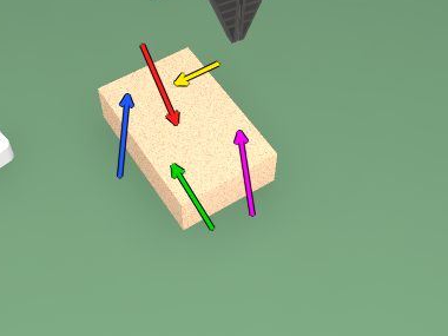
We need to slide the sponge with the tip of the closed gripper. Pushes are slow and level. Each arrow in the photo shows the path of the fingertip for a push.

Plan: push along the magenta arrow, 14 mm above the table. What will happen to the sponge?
It slides, and turns counterclockwise by about 20° (seen from above).
